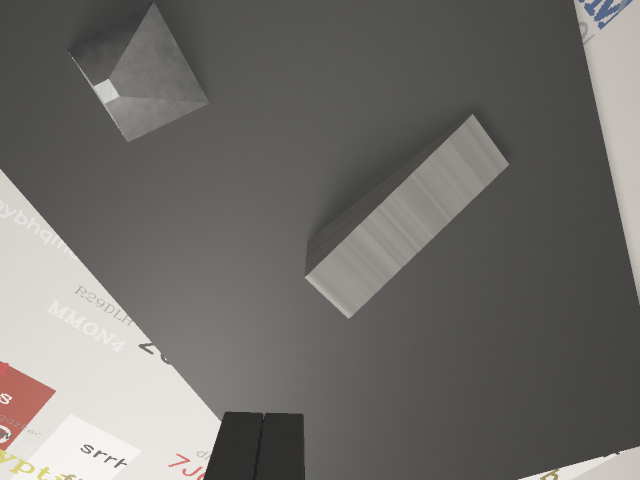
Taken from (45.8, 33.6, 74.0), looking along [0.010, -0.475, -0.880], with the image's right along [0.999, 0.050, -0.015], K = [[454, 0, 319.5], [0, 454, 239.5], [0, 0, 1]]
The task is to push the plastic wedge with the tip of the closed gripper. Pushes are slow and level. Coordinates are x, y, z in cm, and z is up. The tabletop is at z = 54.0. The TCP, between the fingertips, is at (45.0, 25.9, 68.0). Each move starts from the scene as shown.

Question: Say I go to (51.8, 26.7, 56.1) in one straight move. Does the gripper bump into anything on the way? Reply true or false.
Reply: false

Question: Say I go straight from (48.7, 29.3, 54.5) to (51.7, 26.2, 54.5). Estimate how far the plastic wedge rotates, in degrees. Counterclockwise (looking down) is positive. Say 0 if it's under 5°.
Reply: -29

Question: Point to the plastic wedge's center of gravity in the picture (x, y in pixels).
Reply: (382, 230)
